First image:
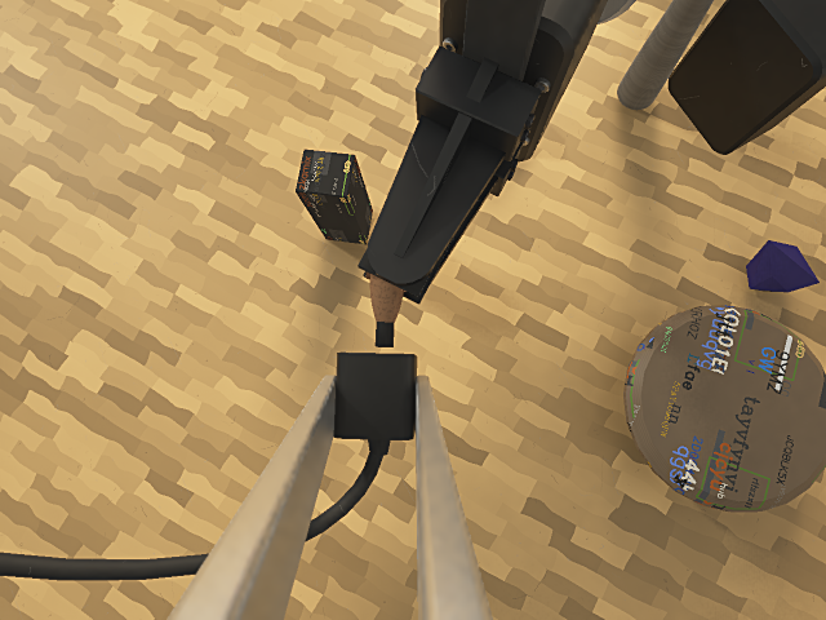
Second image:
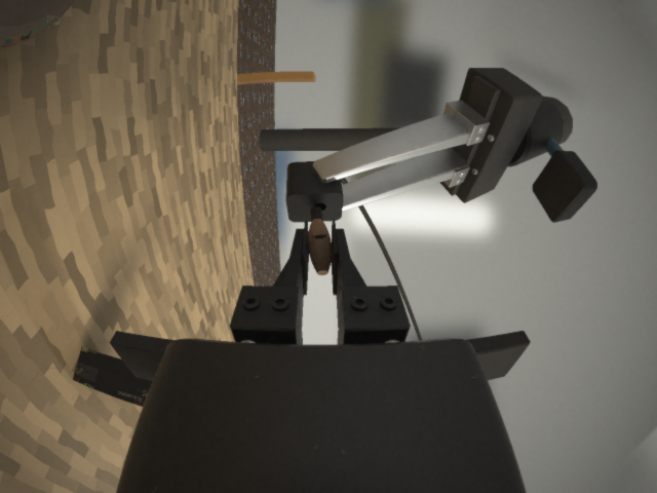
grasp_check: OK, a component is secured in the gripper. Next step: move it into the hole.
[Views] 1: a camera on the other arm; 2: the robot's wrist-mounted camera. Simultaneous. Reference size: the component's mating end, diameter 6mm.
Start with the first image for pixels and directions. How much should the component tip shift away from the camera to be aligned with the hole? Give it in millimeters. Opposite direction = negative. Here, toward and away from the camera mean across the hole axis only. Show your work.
The first image: tip at [384, 347], hole at [381, 354]
The second image: tip at [315, 210], hole at [320, 207]
Let g be the gap along the axis, d the offset away from the first image's camera, and s the offset to the right in the first image
s ≈ 0.7 mm
In the first image it looks 2.3 mm out along the axis: 1.0 g - 0.03 d = 2.3
In the second image it looks -2.4 mm across the axis (right is positive): -1.0 d - 0.05 s = -2.4
Solving: g = 2.4 mm, d = 2.4 mm
Final answer: -2.4
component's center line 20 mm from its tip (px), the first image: [387, 286]
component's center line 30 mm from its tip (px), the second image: [321, 259]
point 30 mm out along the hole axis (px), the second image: [323, 255]
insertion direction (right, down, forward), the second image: [-0.06, -0.85, 0.53]
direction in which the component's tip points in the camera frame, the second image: [-0.10, -0.83, 0.54]
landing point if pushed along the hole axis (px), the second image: [315, 206]
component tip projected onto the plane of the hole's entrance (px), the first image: [384, 354]
